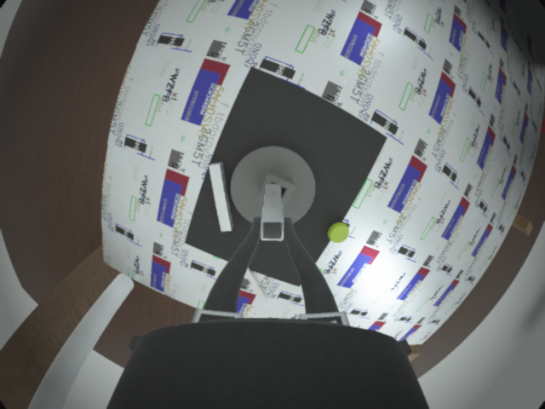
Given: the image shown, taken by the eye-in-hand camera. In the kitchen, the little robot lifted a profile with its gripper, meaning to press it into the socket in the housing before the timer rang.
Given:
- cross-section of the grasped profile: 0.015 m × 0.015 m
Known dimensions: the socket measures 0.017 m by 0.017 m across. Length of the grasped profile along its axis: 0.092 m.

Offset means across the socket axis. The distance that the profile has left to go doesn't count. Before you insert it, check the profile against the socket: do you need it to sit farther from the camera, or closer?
Farther
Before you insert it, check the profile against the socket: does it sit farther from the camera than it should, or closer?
Closer
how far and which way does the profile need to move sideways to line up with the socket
3.0 mm right
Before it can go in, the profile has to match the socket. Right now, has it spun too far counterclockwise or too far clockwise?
counterclockwise
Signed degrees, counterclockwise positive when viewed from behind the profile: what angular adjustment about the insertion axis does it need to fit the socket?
-23
